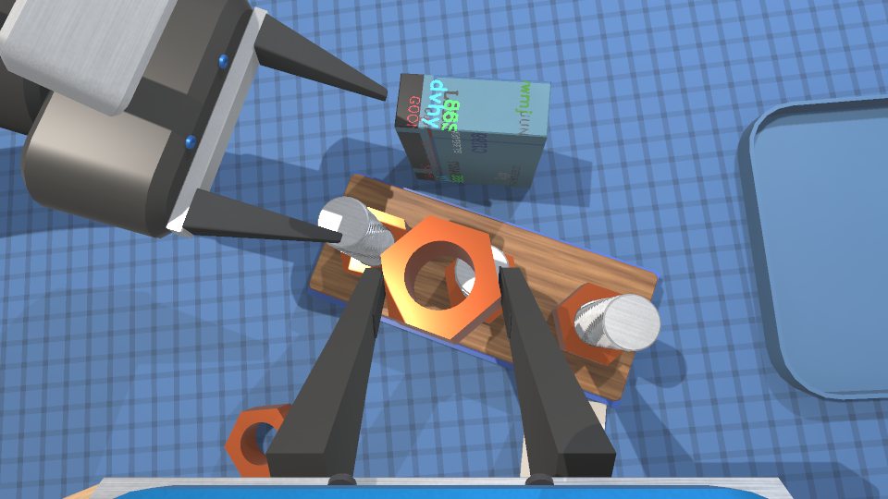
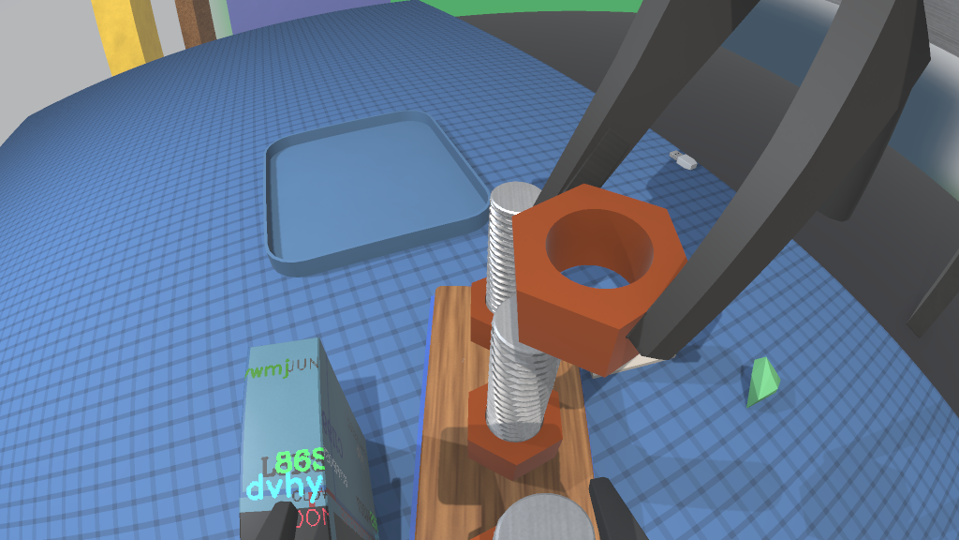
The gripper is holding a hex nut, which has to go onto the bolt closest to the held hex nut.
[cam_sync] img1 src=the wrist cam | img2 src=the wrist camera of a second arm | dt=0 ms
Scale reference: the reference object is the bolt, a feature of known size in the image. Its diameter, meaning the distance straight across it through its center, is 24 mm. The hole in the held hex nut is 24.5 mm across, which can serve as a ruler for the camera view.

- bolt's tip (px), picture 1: (482, 270)
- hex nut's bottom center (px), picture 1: (445, 287)
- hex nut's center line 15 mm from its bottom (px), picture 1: (441, 278)
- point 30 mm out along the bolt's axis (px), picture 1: (481, 260)
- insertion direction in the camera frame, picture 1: [0.08, 0.15, 0.99]
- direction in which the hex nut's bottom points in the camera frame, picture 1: [0.11, 0.28, 0.95]
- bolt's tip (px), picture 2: (531, 320)
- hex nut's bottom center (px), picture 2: (591, 300)
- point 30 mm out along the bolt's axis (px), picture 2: (542, 245)
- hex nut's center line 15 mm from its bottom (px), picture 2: (597, 261)
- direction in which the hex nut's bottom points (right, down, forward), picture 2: [0.09, 0.65, 0.75]
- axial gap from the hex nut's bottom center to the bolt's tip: 20 mm
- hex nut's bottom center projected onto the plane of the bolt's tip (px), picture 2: (577, 347)
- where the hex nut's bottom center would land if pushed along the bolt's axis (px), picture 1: (449, 290)
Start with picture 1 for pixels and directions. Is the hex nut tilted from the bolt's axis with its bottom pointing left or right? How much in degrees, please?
2 degrees right
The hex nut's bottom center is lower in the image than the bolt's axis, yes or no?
yes
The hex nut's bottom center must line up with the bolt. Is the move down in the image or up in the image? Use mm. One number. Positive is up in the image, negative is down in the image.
9
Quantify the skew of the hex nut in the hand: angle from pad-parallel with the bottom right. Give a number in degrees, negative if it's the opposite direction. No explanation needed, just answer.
6
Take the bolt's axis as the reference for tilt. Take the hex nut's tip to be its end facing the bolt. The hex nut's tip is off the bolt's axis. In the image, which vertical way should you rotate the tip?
Up
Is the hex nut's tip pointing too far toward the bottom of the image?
Yes
